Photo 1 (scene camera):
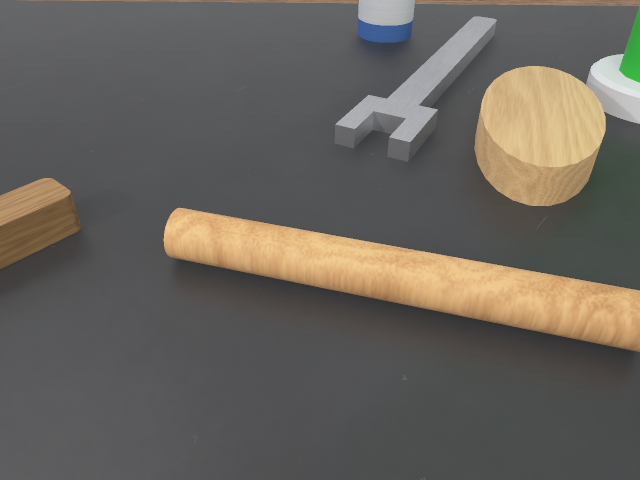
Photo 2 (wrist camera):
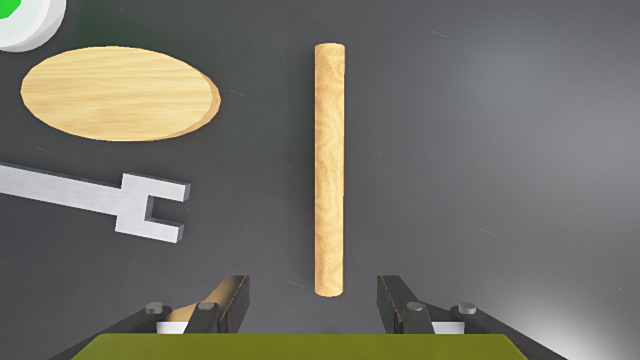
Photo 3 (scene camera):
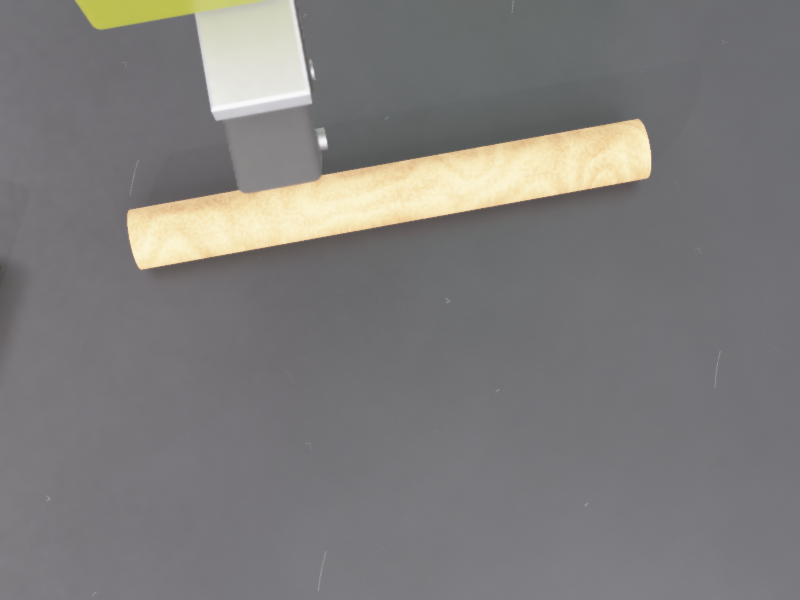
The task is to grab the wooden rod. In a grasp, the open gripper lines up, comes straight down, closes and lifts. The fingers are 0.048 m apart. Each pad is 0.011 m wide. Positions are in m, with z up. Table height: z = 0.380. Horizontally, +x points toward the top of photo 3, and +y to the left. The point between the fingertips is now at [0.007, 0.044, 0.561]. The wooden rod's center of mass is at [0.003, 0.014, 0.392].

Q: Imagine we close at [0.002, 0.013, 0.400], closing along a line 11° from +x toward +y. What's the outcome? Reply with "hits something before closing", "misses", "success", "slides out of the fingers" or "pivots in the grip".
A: slides out of the fingers
